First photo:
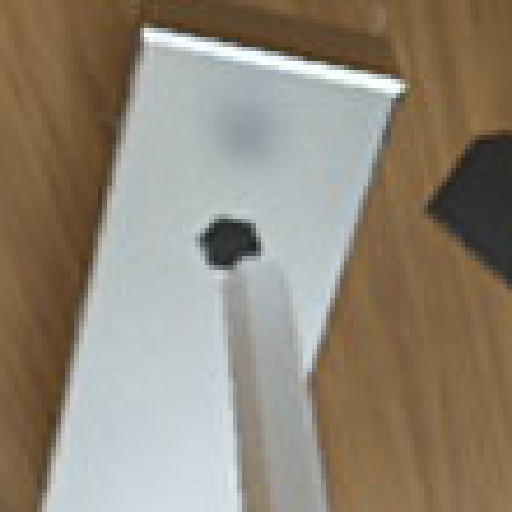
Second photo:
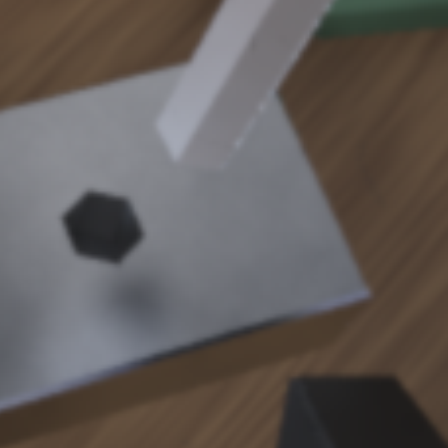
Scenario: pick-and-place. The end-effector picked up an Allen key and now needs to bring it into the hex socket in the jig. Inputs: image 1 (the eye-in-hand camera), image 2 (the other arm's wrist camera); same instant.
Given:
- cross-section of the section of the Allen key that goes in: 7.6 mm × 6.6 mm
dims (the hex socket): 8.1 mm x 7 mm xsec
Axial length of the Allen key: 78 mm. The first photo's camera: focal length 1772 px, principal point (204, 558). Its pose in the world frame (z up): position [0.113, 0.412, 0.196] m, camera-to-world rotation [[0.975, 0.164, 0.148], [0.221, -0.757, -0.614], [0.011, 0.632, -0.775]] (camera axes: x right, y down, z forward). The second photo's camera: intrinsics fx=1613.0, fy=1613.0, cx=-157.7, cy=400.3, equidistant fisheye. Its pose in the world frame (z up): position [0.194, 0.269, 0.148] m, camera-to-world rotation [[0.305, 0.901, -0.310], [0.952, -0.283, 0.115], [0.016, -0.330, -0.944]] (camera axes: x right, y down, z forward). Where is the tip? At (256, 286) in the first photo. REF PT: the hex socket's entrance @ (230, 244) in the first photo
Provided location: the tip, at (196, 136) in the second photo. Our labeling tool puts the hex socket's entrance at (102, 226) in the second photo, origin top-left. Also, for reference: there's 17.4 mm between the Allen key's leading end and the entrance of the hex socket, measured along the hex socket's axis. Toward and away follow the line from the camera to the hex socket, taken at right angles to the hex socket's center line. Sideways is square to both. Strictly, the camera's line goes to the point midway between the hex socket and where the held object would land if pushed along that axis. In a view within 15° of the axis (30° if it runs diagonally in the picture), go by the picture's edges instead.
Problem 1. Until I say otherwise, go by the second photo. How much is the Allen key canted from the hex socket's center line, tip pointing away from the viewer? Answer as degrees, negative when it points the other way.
-5.2
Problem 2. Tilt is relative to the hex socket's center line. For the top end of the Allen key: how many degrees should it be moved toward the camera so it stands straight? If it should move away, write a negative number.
+5.2°
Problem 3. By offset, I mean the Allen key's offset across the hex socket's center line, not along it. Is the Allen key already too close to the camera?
No
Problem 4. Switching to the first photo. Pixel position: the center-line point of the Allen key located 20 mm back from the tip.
(266, 369)
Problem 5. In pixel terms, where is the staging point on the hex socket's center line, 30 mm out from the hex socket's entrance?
(236, 389)
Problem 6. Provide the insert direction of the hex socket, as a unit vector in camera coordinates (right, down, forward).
[-0.01, -0.63, 0.77]
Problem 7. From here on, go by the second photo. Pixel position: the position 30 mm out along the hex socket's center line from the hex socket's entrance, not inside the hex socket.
(165, 60)
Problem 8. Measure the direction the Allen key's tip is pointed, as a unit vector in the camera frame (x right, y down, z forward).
[-0.13, 0.37, 0.92]
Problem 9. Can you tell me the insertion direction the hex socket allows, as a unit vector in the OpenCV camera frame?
[-0.02, 0.33, 0.94]
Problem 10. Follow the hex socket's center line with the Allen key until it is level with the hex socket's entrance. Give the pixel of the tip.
(157, 224)
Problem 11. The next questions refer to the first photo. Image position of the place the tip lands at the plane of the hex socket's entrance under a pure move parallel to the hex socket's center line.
(251, 208)
